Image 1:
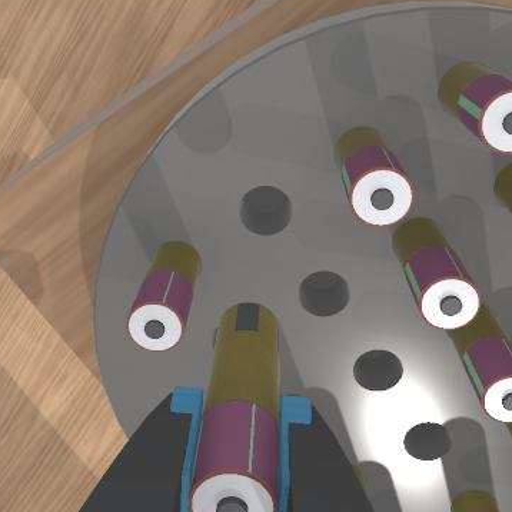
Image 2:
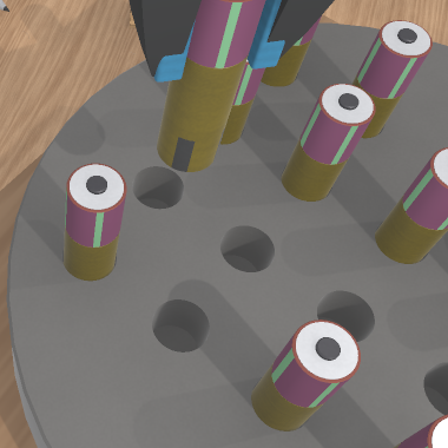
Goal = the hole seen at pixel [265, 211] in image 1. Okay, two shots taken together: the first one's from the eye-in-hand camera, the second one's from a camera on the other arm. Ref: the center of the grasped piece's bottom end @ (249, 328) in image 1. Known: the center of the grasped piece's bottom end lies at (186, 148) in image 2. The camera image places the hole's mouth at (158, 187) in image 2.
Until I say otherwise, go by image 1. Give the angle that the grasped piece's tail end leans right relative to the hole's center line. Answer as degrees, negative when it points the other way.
0
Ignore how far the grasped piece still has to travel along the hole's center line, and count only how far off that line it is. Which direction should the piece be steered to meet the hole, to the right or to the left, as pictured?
It should be steered to the right.
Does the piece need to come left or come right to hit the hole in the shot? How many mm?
Right, 2.2 mm
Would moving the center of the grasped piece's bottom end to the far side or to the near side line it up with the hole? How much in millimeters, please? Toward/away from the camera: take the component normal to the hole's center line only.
Near side, 14.7 mm
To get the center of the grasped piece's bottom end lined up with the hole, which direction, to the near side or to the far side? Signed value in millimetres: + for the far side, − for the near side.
-14.7
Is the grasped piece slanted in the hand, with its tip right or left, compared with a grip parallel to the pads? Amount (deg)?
Right, 1°
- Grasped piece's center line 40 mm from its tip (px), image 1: (237, 458)
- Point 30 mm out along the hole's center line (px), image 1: (263, 259)
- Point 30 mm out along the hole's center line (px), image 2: (173, 119)
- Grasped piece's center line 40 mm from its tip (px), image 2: (220, 17)
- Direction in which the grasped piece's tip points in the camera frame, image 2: [-0.01, 0.49, 0.87]
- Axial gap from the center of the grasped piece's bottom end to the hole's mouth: 36.6 mm
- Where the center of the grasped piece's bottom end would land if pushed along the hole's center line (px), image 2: (164, 230)
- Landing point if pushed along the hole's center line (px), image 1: (254, 257)
